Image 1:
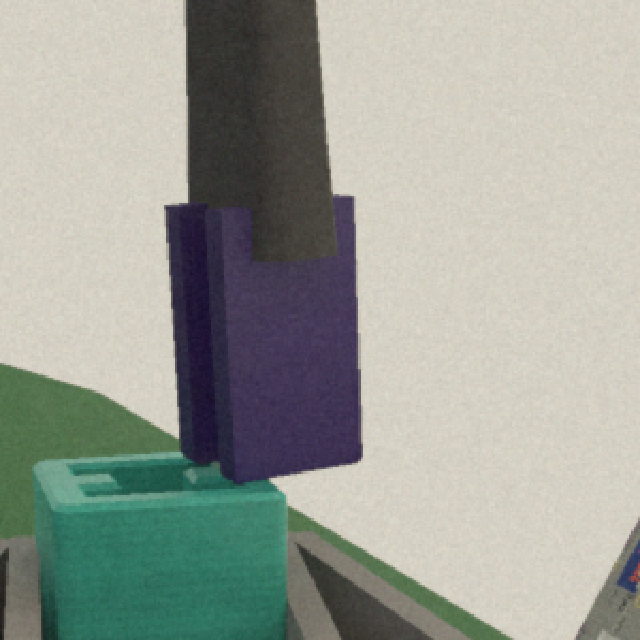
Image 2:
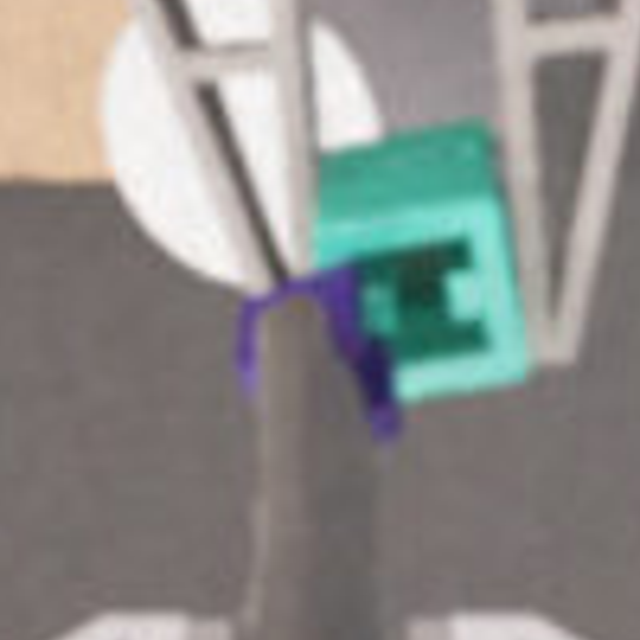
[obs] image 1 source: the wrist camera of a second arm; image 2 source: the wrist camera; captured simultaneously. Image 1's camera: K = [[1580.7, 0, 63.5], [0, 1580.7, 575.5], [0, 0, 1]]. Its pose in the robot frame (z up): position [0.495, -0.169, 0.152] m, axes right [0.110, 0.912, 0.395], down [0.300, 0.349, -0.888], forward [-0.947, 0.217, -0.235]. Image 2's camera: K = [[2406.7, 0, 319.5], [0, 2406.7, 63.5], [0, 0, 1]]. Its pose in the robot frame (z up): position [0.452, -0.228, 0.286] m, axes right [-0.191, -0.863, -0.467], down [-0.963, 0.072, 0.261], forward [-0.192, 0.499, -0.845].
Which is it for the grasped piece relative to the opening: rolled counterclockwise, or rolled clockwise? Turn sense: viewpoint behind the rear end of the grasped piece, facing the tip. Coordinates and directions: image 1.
counterclockwise

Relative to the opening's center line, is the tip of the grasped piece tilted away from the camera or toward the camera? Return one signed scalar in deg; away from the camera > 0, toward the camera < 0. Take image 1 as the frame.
2

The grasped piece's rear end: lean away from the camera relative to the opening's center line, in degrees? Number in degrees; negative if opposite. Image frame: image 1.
-2

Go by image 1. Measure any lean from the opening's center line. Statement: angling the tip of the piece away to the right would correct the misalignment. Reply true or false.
false

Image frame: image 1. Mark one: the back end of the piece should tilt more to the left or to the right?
right

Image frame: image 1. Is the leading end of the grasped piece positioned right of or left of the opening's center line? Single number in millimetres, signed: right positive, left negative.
7.4

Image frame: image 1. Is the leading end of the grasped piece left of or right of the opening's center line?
right

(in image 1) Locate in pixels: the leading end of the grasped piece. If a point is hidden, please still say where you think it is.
[269, 460]

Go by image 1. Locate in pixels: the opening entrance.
[153, 475]

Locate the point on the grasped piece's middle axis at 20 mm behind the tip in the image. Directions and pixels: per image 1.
[253, 137]

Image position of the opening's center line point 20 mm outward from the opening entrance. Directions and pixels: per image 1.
[146, 148]

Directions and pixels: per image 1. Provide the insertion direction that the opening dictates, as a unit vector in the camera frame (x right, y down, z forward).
[0.04, 0.96, 0.27]

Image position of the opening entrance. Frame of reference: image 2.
[420, 305]

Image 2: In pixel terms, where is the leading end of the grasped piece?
[320, 327]

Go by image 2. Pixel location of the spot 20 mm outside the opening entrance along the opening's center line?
[418, 407]

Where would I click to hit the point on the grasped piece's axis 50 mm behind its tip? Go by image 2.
[320, 615]

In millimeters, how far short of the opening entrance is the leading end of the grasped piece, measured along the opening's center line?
0.5 mm

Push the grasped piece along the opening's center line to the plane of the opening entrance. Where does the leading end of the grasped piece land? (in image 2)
[320, 325]

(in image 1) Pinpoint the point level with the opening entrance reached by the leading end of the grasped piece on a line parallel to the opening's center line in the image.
[269, 467]
